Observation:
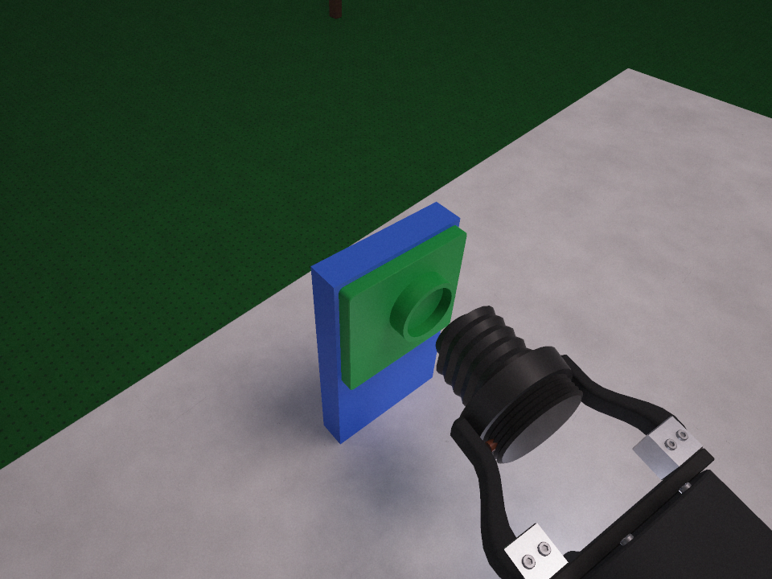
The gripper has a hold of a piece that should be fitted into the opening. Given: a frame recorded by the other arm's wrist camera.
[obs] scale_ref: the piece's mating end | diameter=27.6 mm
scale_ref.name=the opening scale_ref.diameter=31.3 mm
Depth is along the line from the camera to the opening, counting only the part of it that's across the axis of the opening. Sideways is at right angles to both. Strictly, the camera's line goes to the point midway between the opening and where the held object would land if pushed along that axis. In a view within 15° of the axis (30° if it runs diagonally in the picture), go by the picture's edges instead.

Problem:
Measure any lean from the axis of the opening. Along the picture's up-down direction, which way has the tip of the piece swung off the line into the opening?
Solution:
Upward

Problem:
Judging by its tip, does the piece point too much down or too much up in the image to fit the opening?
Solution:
up

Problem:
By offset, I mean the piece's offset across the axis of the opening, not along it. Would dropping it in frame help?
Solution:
Yes

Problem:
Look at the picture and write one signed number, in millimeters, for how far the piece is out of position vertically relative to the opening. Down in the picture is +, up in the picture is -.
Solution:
-1.3 mm

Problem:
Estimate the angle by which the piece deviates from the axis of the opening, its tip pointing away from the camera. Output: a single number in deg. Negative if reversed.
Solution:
3
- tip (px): (457, 332)
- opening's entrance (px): (430, 313)
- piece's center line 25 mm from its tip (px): (489, 369)
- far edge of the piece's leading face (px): (465, 339)
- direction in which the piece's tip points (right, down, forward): [-0.53, -0.65, 0.54]
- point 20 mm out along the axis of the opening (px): (458, 336)
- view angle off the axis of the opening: 64°
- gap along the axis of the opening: 18.9 mm
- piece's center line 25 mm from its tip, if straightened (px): (495, 364)
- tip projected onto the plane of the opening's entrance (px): (430, 310)
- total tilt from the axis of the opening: 9°
